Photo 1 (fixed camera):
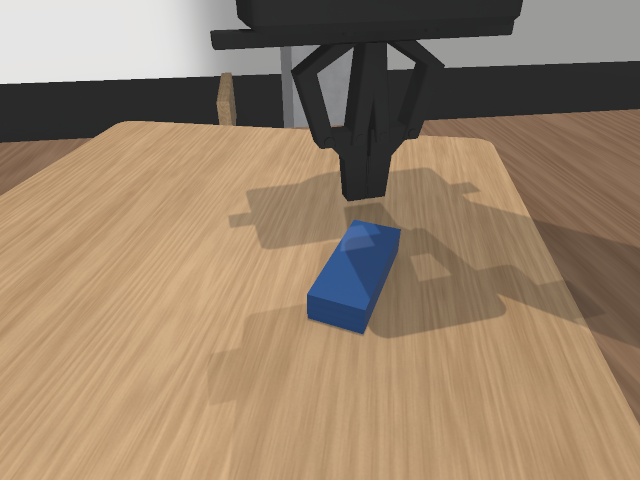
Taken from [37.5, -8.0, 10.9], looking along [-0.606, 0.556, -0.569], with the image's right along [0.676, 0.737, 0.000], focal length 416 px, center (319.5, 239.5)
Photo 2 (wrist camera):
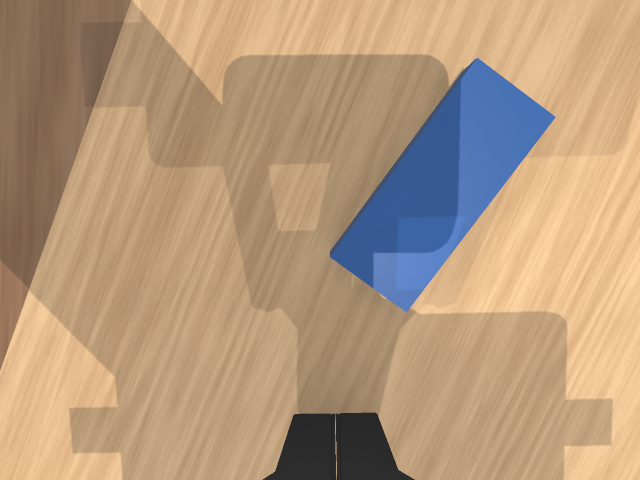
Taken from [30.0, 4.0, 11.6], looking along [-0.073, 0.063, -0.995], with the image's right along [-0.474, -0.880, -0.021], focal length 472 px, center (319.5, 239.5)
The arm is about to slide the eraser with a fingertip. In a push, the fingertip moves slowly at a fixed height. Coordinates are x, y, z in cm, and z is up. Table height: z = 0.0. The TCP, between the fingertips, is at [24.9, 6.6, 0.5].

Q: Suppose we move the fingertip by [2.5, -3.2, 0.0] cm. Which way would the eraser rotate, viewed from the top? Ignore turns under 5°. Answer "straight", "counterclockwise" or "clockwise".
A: straight
